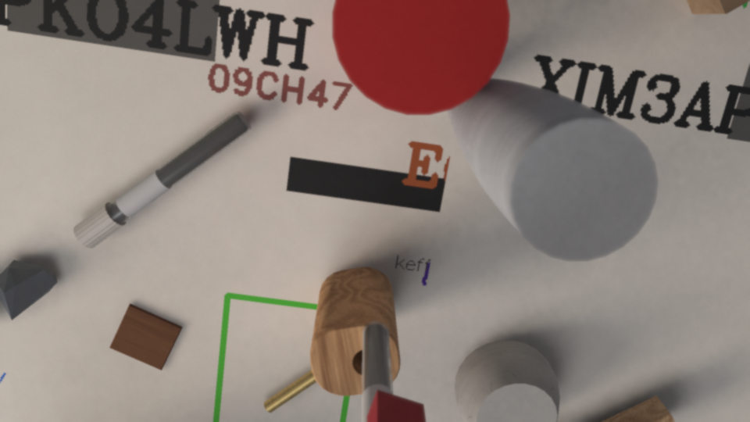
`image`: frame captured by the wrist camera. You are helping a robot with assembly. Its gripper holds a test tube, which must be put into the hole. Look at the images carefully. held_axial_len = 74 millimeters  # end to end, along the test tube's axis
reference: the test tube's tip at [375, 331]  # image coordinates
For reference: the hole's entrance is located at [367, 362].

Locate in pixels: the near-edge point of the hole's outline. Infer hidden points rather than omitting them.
[367, 348]
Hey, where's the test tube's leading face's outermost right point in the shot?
[387, 331]
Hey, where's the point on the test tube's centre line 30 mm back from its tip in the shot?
[377, 384]
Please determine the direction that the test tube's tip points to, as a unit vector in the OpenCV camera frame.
[-0.01, -0.29, 0.96]
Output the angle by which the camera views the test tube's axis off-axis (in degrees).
27 degrees
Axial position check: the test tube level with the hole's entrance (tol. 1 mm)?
yes
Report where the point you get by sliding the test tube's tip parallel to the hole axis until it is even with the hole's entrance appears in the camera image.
[375, 331]
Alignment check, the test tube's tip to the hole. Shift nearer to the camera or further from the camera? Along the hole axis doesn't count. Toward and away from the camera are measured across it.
further
